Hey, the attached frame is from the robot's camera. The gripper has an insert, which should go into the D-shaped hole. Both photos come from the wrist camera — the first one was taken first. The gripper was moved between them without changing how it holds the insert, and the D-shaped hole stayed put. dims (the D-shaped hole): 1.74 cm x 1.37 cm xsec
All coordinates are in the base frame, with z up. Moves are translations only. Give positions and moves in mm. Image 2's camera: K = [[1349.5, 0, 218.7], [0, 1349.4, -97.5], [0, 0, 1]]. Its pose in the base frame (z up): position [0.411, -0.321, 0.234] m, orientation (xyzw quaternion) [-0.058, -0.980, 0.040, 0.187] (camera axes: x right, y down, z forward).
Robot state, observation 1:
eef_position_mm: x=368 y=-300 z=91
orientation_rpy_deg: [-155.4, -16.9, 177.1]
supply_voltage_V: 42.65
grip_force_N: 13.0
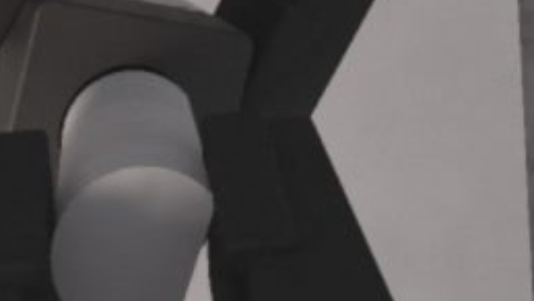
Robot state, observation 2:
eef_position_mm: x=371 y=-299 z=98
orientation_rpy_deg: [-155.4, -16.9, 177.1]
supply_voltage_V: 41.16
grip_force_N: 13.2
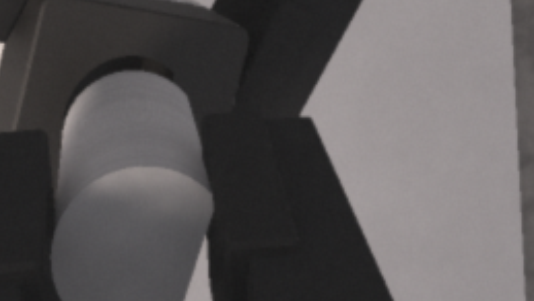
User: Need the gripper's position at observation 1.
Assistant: x=368 y=-300 z=91

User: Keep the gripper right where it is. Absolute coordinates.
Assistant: x=371 y=-299 z=98
